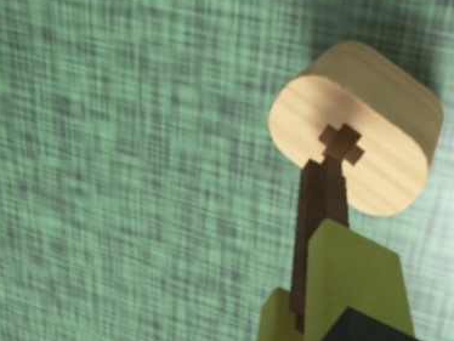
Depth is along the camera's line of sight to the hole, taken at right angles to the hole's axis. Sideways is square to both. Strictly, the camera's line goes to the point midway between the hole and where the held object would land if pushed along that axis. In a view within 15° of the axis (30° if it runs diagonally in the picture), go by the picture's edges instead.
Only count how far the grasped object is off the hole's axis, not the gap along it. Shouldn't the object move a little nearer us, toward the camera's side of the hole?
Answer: Yes
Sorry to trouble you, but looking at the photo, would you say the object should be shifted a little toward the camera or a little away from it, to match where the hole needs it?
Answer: toward
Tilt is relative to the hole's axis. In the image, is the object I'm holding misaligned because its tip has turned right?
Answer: No
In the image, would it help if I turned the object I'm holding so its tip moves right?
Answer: Yes
